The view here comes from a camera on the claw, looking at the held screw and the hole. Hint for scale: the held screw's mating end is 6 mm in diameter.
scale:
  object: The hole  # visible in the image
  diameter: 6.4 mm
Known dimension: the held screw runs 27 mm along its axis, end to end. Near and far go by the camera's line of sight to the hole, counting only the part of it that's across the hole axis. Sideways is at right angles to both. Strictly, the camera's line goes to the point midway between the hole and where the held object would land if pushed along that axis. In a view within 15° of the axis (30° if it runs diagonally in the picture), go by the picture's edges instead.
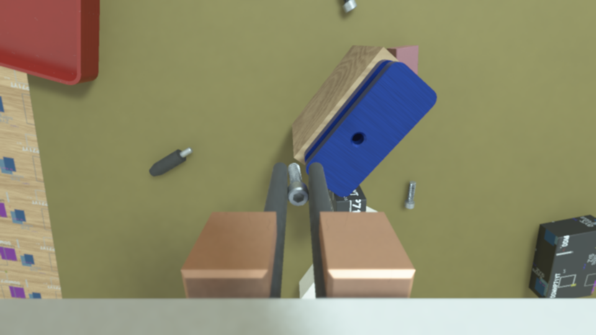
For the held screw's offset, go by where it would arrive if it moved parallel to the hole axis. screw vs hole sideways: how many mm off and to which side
36 mm, left
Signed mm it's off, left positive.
36 mm
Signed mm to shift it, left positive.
-36 mm
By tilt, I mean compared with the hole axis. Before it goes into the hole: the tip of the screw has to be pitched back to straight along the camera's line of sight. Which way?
Away from the lens
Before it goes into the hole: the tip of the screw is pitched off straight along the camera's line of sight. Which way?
Toward the lens
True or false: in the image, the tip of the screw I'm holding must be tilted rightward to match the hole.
True
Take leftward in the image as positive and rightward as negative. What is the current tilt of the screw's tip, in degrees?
2°
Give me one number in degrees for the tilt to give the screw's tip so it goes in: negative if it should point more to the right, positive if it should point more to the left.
-2°
